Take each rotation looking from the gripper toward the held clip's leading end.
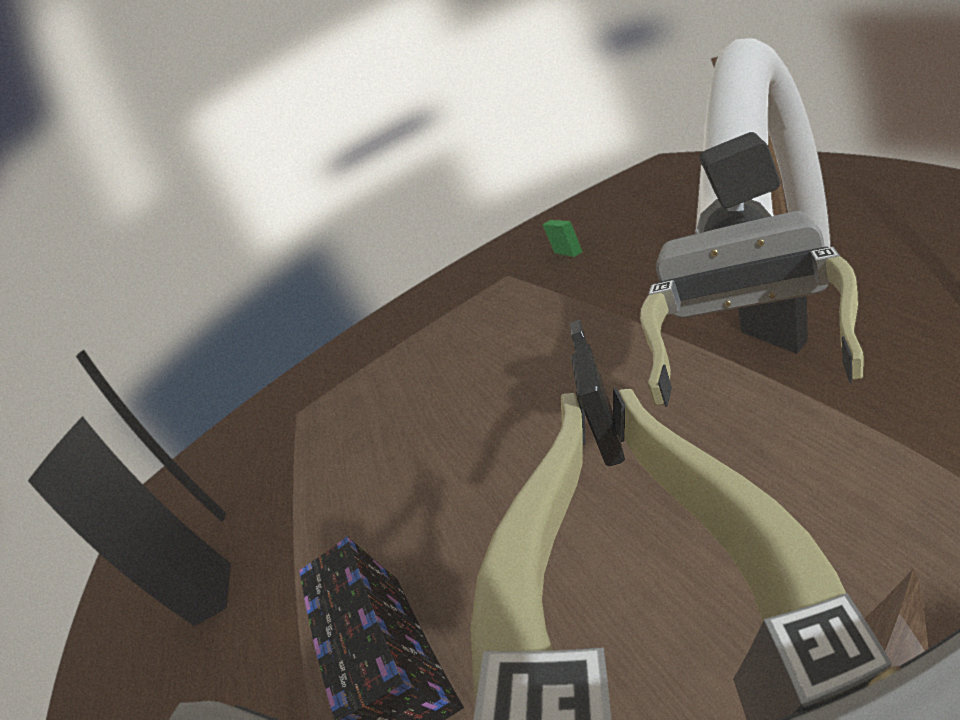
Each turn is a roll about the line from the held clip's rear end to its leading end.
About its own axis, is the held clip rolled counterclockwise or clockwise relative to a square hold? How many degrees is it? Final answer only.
17.7° counterclockwise
